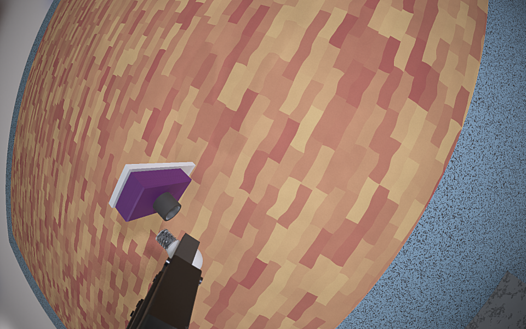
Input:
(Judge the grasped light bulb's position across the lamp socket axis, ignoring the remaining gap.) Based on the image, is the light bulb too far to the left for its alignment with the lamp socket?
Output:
Yes

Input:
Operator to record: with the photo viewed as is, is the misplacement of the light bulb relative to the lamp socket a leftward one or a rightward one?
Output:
Leftward

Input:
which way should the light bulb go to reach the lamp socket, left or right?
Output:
right
